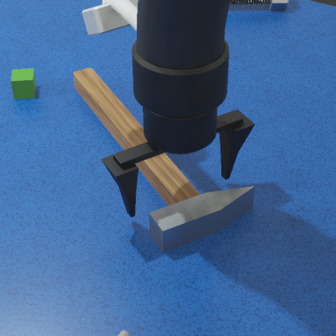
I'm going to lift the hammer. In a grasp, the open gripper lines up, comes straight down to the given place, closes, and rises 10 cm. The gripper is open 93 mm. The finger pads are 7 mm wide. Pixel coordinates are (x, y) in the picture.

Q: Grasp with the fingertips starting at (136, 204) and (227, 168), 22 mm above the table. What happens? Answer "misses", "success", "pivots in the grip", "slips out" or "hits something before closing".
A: misses
